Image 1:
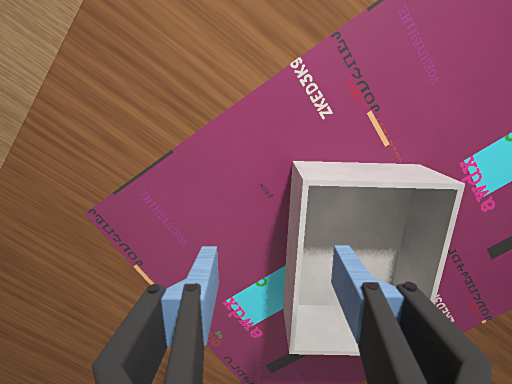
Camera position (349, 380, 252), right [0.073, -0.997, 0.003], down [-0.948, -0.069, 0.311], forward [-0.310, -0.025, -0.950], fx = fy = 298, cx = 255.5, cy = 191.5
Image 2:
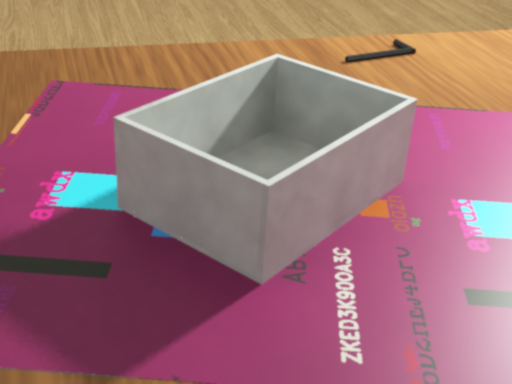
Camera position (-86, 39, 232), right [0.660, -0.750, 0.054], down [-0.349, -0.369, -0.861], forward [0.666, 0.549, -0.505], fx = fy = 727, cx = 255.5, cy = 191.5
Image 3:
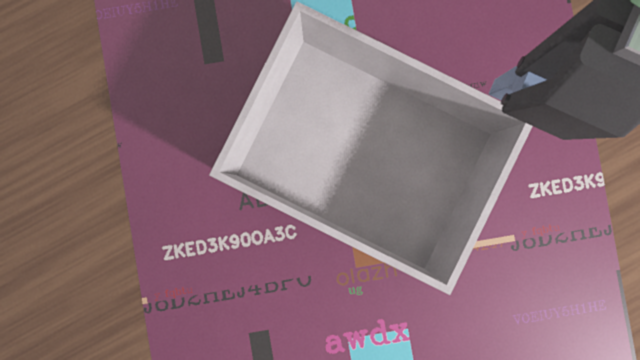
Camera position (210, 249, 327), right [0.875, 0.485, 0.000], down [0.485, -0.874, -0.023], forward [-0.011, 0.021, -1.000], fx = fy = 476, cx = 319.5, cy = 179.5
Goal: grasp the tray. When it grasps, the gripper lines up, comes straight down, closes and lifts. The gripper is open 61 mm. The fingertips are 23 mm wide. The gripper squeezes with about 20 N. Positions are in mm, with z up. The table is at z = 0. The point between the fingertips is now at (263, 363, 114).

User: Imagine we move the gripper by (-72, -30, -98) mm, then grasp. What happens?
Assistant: It's held firmly, and lifts cleanly.

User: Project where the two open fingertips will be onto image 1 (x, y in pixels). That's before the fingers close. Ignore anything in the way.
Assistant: (260, 276) and (326, 276)

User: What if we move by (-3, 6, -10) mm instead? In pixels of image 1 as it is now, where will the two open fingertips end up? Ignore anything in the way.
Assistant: (208, 260) and (316, 259)

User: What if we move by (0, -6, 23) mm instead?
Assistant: (225, 293) and (357, 292)
